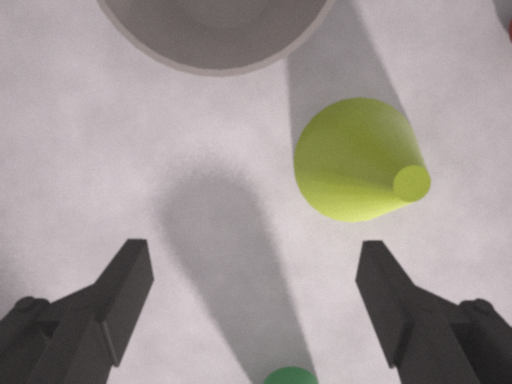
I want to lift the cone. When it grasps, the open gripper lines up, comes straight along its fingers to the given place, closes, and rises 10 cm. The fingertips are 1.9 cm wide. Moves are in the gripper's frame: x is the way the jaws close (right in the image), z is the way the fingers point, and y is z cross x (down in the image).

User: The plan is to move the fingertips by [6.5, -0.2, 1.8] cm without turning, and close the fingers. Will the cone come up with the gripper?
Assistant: No.

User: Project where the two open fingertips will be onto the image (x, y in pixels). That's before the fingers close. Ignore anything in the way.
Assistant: [316, 228] and [499, 229]

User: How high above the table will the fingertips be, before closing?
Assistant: 8.0 cm
